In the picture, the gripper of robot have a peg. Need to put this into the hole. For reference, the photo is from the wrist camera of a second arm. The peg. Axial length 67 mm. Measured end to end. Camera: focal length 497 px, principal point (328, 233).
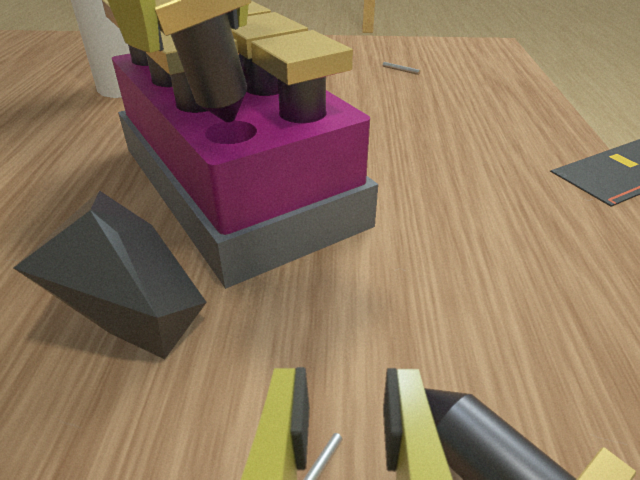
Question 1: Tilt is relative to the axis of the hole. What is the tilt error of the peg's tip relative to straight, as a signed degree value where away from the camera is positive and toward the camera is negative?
+9°
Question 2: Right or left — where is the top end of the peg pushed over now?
It is pushed over to the left.
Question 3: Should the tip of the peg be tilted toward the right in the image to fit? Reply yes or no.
no
